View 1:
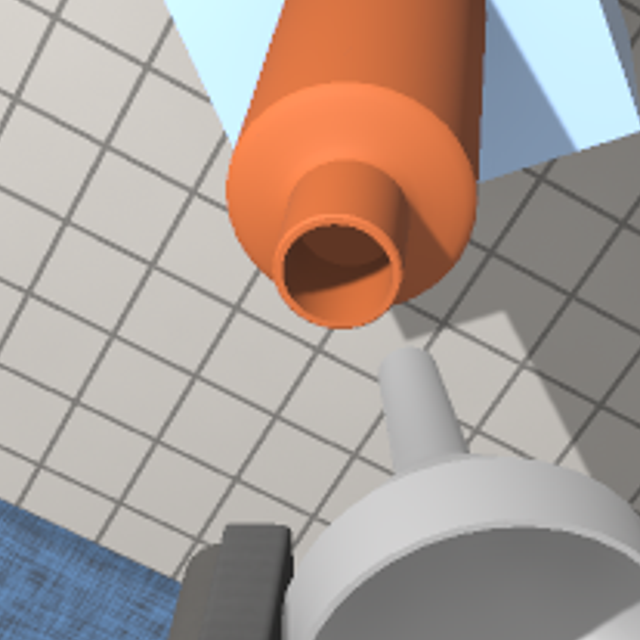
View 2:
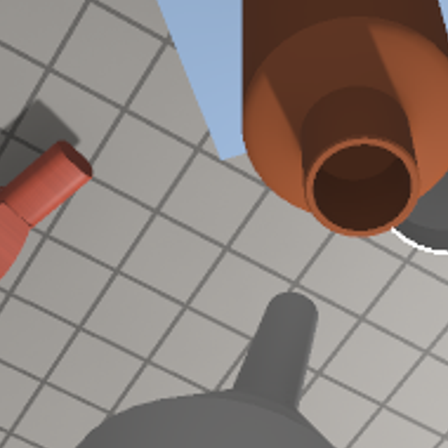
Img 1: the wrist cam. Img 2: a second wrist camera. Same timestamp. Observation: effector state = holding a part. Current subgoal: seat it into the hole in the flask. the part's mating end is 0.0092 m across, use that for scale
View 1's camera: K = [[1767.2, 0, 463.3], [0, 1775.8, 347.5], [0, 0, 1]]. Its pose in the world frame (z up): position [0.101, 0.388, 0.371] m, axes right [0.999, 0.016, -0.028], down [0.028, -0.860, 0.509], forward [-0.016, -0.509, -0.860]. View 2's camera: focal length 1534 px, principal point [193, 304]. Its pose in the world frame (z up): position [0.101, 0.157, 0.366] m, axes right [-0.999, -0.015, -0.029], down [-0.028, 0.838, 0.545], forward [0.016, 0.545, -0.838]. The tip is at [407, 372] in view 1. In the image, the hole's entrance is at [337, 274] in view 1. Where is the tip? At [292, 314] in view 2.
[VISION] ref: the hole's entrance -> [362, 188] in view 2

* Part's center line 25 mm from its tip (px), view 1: [439, 490]
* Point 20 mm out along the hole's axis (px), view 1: [323, 347]
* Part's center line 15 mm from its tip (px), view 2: [272, 374]
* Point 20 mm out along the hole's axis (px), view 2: [370, 254]
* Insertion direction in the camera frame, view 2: [0.03, -0.54, 0.84]
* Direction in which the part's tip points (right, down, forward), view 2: [0.23, -0.53, 0.82]
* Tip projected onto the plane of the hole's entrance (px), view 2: [287, 205]
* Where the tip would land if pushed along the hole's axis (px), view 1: [420, 254]
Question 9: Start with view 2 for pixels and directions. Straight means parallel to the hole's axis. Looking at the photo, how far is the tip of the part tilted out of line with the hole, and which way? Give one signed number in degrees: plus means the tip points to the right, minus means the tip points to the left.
11°
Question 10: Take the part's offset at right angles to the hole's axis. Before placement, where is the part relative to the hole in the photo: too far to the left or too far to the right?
It's too far to the left.
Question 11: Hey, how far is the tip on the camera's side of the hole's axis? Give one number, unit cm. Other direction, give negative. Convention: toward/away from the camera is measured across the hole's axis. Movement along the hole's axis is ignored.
-0.18
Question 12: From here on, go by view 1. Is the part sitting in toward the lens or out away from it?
in
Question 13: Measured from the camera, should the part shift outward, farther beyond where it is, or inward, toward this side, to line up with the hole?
Outward
